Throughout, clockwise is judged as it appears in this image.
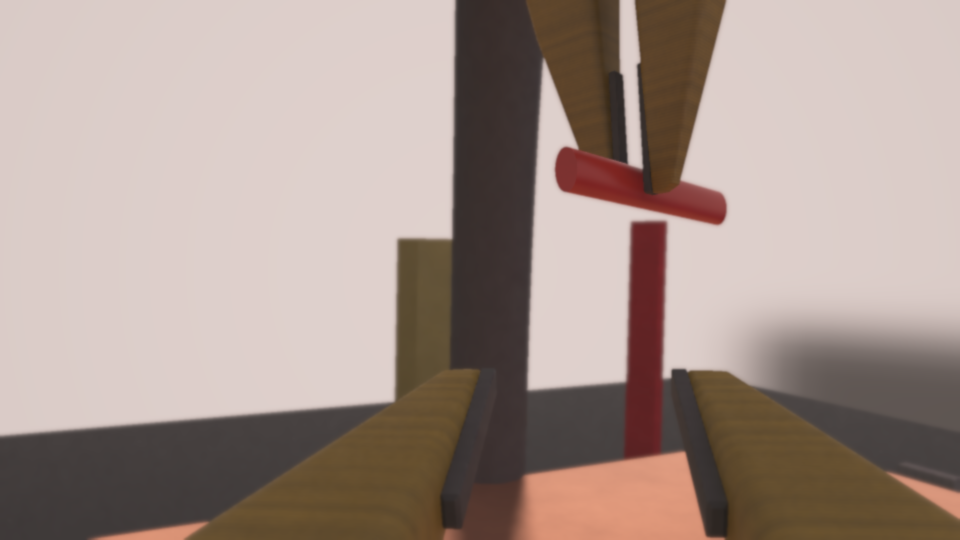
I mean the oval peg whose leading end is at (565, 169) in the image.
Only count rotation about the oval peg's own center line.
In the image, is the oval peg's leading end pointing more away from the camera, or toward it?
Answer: Toward
